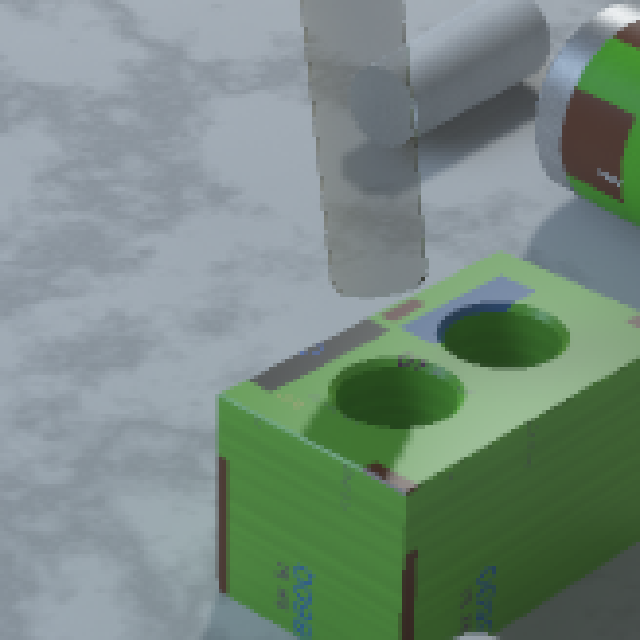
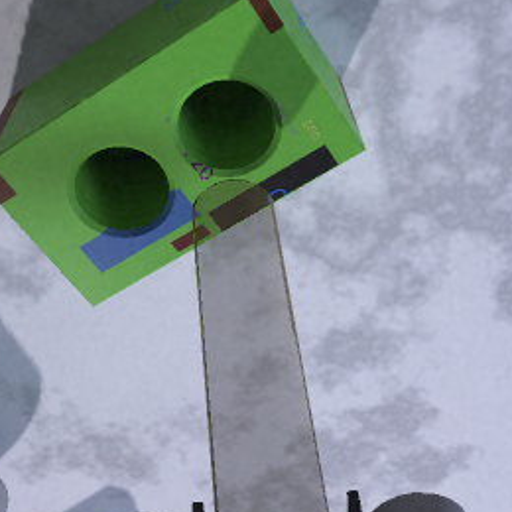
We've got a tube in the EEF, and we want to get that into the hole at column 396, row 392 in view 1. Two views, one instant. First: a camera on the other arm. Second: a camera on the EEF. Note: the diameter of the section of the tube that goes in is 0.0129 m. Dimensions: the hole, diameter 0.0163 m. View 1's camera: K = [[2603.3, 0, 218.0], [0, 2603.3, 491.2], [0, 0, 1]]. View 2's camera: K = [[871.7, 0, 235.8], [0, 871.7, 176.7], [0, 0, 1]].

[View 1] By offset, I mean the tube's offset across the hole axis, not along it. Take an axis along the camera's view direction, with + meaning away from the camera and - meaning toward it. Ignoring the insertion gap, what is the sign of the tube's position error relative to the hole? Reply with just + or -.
+
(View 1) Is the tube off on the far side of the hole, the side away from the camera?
Yes
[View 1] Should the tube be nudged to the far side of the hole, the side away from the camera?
No
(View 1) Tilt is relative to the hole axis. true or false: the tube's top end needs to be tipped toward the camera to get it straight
true
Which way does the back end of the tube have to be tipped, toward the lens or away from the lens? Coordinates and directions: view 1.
Toward the lens
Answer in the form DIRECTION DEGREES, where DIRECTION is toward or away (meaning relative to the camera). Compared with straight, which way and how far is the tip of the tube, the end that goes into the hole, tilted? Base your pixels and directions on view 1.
toward 12
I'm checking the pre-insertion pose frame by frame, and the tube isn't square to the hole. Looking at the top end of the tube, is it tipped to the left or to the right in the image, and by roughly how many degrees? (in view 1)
To the left, about 7°
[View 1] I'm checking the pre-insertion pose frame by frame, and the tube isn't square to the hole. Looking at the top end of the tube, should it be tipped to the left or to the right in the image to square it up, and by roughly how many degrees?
To the right, about 7°
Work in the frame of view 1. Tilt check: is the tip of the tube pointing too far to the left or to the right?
right
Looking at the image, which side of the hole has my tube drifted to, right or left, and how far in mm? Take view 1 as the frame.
Left, 2.8 mm
